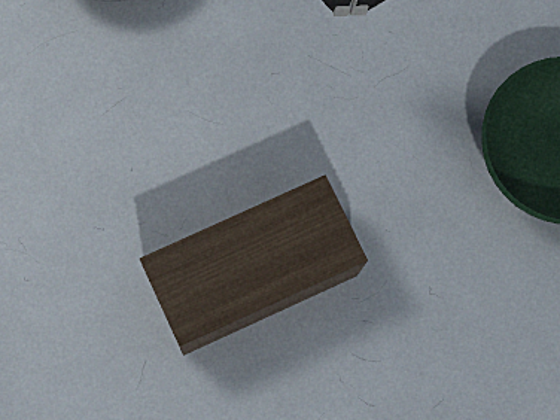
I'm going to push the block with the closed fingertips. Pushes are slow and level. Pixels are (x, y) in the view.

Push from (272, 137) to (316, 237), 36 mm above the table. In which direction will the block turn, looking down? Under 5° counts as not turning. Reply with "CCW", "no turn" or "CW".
CW
